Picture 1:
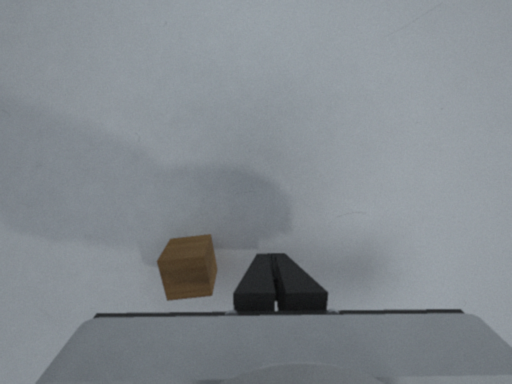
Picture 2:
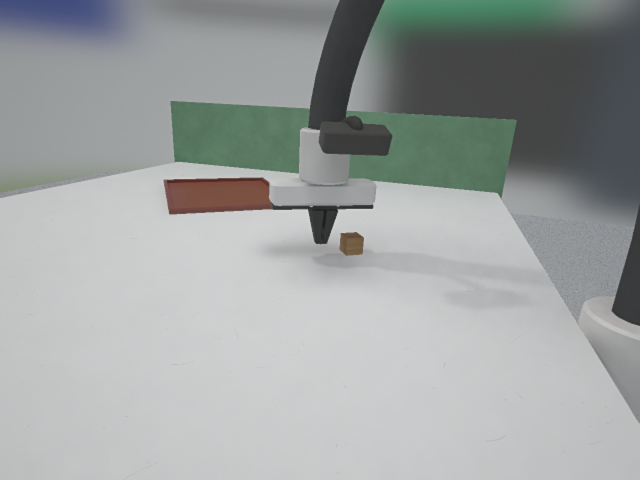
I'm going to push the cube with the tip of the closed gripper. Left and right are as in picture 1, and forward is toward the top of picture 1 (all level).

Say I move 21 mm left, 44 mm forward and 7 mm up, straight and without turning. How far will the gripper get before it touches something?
All the way

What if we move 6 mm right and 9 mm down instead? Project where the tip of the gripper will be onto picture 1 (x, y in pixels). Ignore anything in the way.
(280, 254)

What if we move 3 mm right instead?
(276, 263)

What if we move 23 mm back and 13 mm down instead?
(268, 284)

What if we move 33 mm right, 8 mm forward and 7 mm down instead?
(329, 243)

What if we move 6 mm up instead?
(271, 269)
